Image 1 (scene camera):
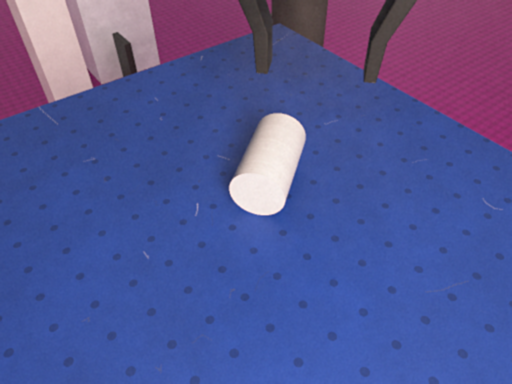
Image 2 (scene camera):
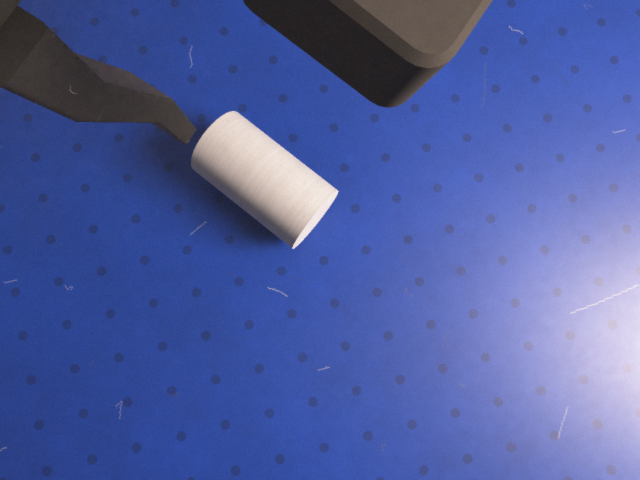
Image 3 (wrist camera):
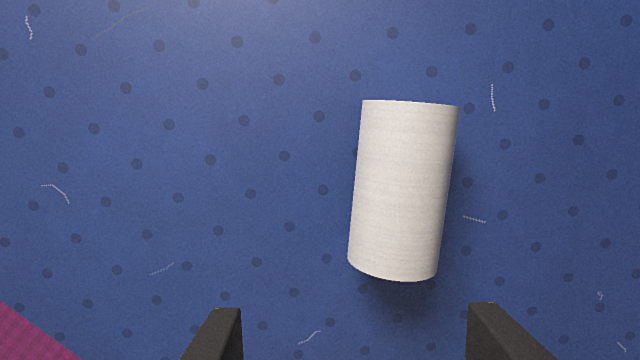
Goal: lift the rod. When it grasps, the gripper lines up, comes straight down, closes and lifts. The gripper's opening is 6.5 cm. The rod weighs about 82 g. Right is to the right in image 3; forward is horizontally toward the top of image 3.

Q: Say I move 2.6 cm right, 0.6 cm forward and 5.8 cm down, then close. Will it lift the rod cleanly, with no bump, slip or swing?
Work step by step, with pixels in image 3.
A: Open fingertips: [326, 247] and [471, 245]
Their height above the table: 2.3 cm
Way in: clear.
The fingers overlap it by 1.7 cm from their tips.
Width at the pads: 4.0 cm
Once gripped, the pads press on it about 10° from head-on.
Weight: about 82 g
Center of mass: [400, 185], 2.9 cm horizontally from the middle of where it's gripped
The pads can hold that.
Answer: Yes
